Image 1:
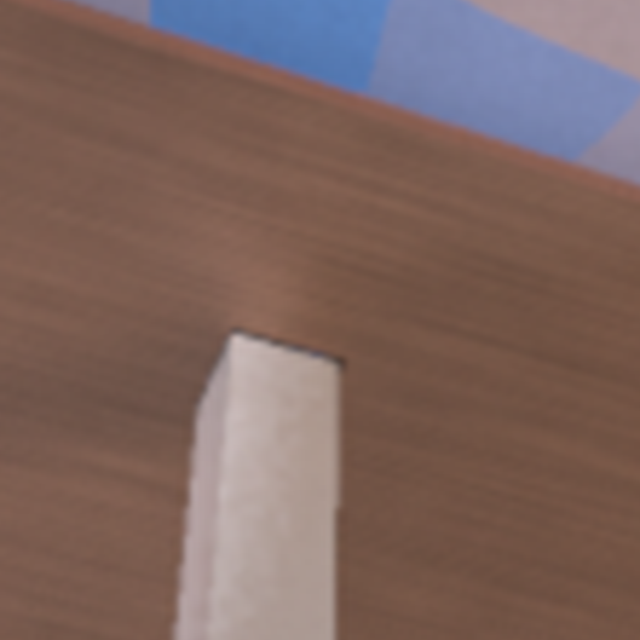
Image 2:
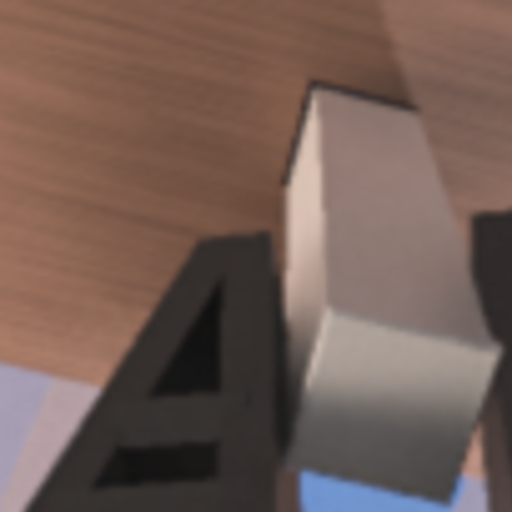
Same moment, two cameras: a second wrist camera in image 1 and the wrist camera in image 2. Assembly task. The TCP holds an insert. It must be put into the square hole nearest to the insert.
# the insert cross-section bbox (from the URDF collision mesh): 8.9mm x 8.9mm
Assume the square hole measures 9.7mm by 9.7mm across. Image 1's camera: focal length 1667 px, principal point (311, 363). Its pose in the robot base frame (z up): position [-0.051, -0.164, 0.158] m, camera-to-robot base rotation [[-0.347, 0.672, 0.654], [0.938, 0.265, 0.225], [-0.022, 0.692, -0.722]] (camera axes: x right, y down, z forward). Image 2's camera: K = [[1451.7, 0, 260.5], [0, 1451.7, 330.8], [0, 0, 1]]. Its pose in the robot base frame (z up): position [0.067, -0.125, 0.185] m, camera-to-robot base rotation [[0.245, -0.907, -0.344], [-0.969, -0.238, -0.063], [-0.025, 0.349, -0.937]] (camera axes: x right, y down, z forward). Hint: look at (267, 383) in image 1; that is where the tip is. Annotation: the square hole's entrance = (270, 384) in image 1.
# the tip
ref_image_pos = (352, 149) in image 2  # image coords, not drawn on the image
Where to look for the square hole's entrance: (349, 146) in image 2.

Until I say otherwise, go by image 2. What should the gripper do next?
It's lined up and straight, so push it straight in.
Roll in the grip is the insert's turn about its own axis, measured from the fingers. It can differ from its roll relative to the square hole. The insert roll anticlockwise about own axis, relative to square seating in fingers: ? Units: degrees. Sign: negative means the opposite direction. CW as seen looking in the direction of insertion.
-20.3
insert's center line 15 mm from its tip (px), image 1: (259, 524)
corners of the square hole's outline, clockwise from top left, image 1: (232, 327), (347, 360), (305, 438), (195, 408)
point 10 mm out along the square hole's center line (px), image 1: (265, 475)
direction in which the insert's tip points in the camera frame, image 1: [0.02, -0.69, 0.72]
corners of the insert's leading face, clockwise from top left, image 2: (315, 87), (416, 113), (387, 210), (289, 185)
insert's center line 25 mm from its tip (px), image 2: (364, 231)
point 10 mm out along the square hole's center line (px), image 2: (353, 175)
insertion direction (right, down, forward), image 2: [0.02, -0.35, 0.94]
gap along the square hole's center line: 0 mm
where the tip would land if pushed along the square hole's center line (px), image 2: (352, 149)
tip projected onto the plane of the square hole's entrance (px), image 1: (267, 382)
